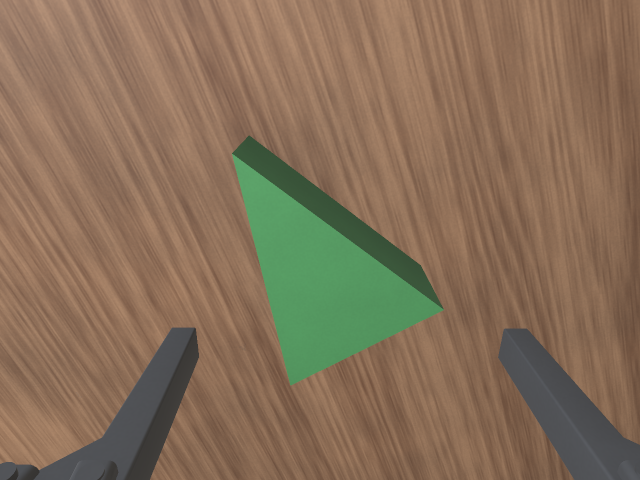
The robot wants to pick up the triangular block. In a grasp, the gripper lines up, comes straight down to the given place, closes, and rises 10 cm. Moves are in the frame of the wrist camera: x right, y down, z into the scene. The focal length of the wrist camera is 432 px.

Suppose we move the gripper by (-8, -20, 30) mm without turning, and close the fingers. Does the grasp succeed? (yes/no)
yes

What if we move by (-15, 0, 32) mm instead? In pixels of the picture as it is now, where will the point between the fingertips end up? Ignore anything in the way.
(302, 321)

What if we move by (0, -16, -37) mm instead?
(362, 304)

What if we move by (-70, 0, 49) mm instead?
(164, 313)

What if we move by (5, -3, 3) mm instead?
(367, 331)
